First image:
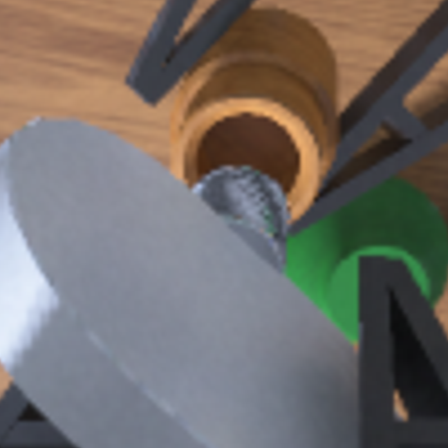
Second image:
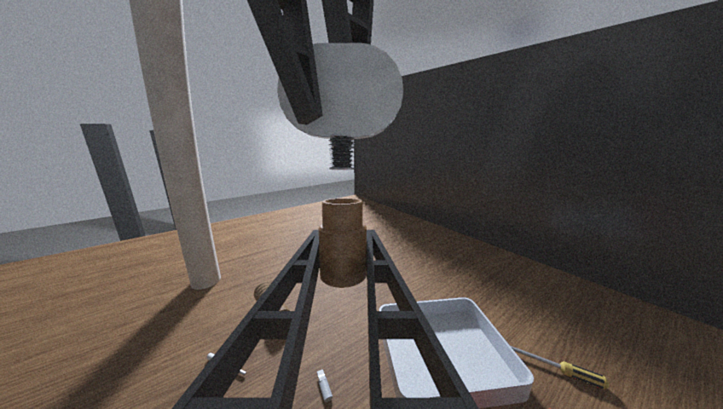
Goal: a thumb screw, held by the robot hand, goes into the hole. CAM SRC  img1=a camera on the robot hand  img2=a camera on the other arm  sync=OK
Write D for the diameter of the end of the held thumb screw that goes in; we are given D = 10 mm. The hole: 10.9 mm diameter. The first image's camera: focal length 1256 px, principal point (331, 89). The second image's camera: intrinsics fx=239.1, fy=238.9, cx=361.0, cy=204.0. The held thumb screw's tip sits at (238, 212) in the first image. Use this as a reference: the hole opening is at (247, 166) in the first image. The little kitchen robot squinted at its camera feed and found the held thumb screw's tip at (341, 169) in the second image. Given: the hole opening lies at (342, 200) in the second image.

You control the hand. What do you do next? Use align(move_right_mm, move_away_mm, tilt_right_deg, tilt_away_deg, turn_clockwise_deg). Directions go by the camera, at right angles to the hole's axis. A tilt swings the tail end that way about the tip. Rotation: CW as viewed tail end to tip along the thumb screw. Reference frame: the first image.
align(0.0, 0.0, 0, 0, 0)
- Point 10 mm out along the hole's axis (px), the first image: (239, 204)
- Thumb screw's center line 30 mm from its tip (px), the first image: (205, 381)
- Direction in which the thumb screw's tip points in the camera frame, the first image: [0.01, -0.31, 0.95]
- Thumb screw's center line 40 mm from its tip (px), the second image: (340, 52)
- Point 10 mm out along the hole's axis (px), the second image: (342, 174)
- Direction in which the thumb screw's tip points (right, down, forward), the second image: [0.00, 0.99, 0.17]
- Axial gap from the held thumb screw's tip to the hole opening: 12 mm
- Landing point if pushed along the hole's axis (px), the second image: (342, 200)
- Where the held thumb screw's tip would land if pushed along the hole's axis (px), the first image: (247, 166)
